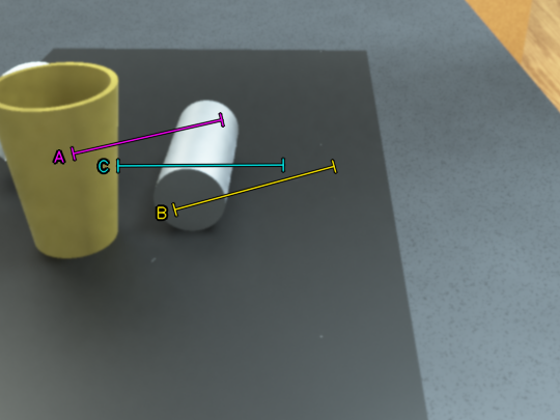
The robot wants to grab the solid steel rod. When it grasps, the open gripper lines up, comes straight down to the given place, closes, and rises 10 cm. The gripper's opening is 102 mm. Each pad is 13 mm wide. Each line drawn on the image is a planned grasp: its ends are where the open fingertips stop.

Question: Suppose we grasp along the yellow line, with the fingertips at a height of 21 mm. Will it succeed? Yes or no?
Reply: No
